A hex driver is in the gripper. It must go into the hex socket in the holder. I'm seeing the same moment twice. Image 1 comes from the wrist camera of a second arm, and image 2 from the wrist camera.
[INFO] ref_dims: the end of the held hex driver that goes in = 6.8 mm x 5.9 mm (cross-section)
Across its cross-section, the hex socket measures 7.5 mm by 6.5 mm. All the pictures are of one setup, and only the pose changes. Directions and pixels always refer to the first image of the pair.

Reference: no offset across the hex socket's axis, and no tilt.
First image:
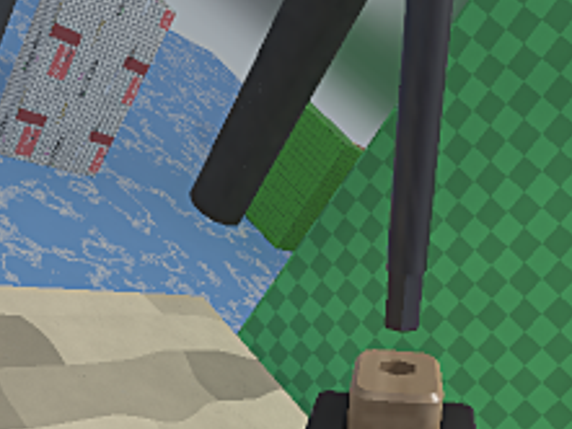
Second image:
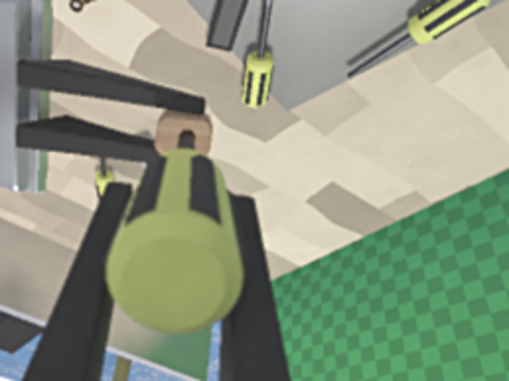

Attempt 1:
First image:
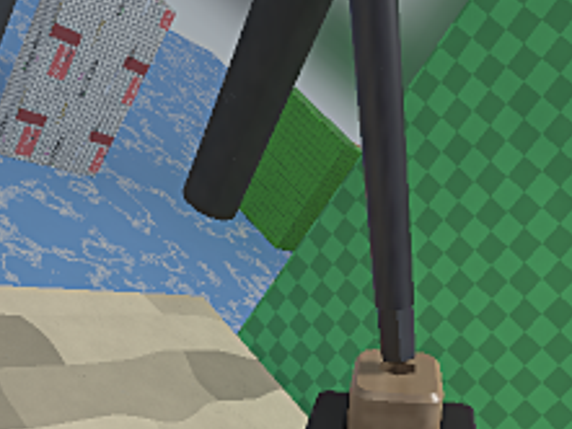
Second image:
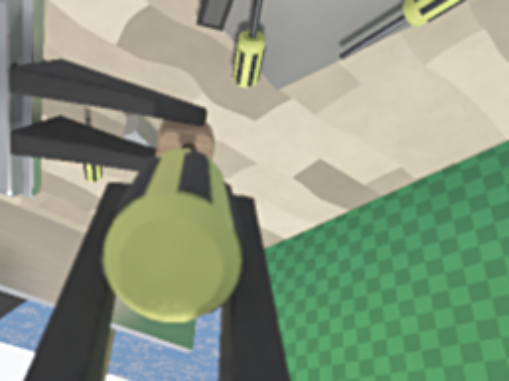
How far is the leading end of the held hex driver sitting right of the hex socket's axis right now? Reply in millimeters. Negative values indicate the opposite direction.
-0.1
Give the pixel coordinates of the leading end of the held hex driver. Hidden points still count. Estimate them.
(398, 357)

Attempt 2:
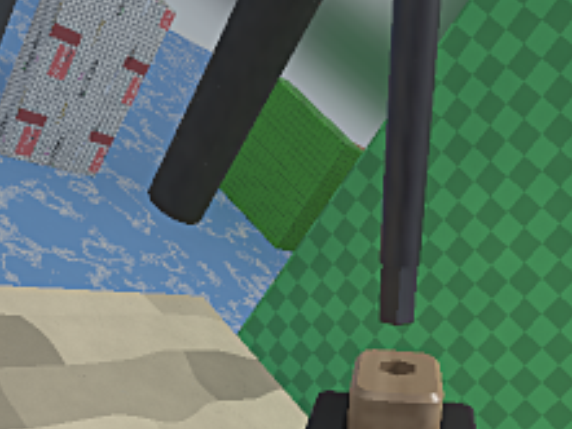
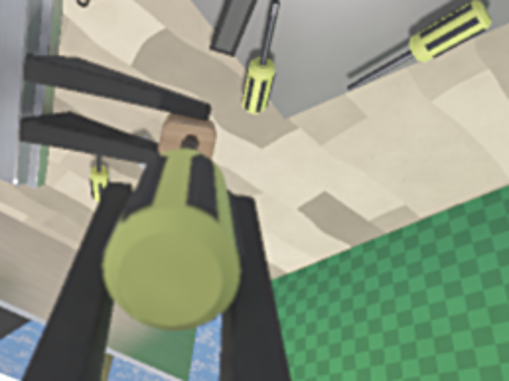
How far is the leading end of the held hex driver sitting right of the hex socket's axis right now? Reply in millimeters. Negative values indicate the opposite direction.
-1.0
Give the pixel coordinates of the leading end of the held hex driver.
(395, 320)

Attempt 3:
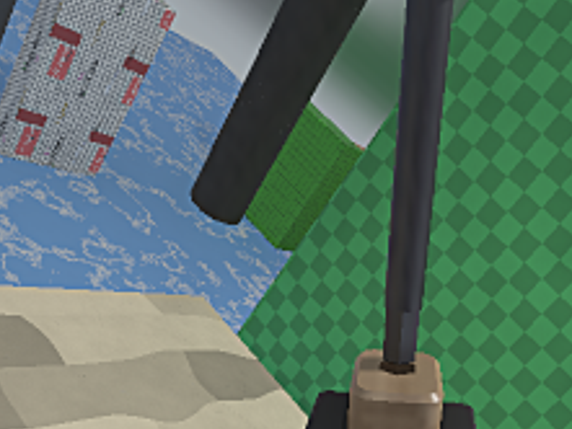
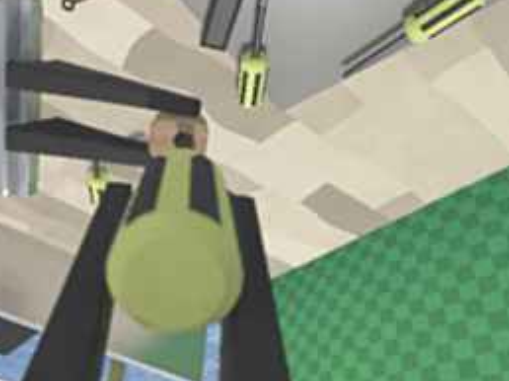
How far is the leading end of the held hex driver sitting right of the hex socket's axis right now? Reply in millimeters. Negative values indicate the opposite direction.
0.0
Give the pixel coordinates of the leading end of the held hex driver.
(398, 359)
